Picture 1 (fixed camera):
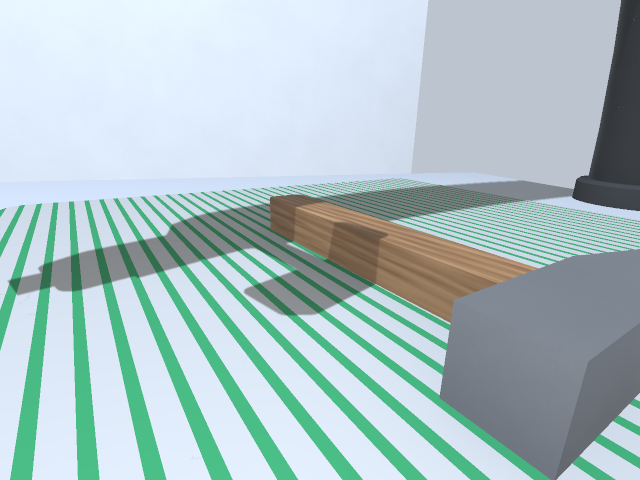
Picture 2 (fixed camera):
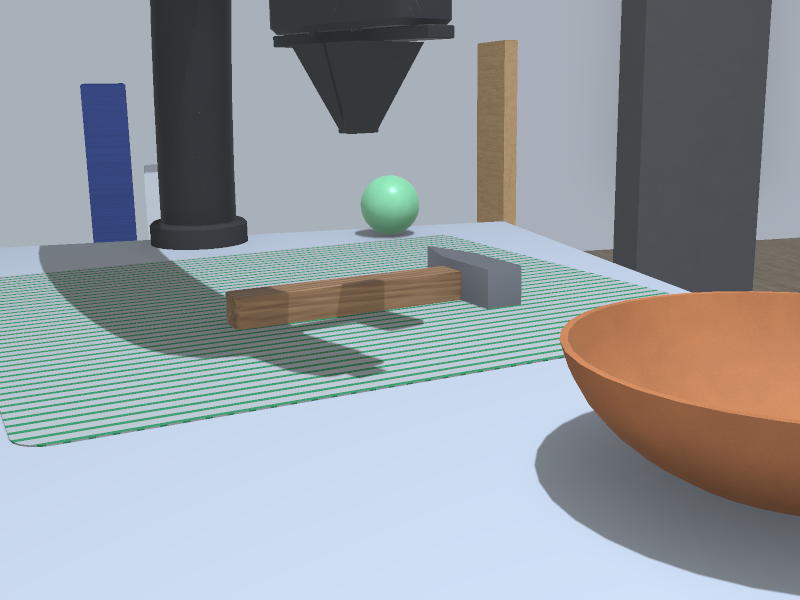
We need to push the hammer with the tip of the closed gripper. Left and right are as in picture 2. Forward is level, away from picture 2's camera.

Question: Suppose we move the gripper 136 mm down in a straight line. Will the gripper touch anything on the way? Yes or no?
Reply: Yes
